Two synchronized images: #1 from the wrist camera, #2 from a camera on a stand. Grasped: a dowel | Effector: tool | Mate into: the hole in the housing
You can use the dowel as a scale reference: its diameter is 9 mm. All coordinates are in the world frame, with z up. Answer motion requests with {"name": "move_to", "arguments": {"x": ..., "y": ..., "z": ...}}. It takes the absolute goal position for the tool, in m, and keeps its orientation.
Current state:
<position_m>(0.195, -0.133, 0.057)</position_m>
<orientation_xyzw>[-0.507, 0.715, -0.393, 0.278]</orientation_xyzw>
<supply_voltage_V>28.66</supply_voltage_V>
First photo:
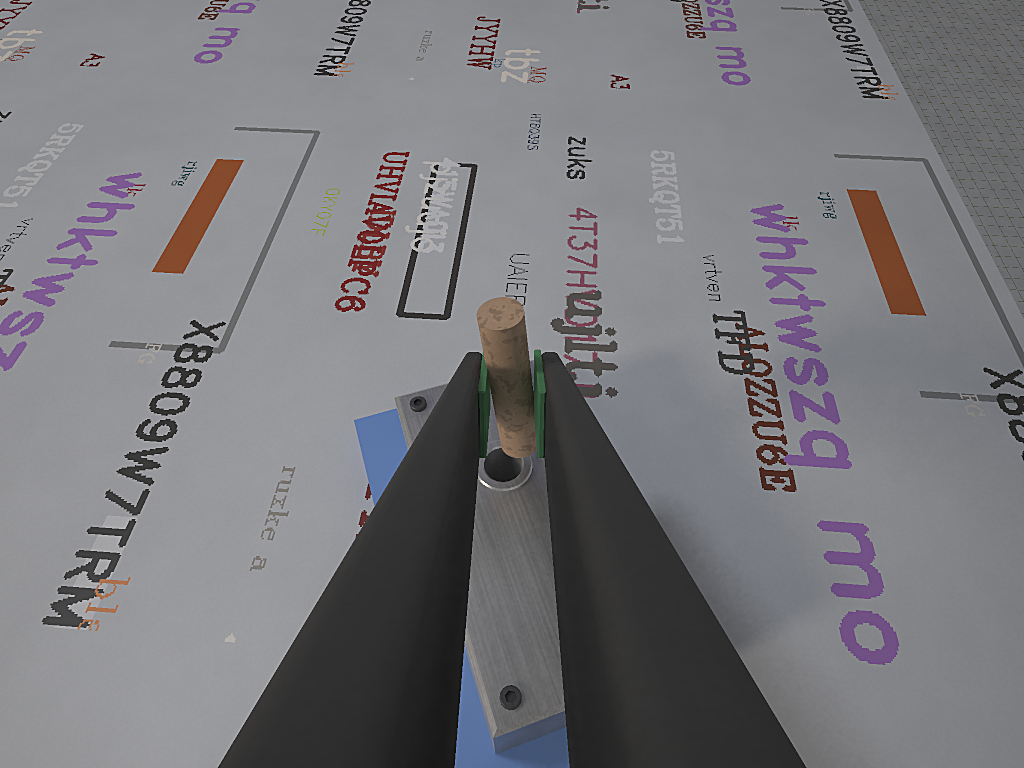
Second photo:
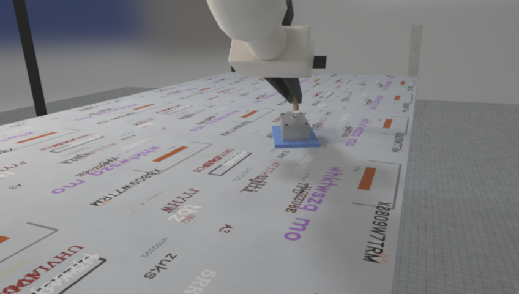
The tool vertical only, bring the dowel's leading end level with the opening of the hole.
{"name": "move_to", "arguments": {"x": 0.195, "y": -0.133, "z": 0.047}}
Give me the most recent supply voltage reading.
28.66 V
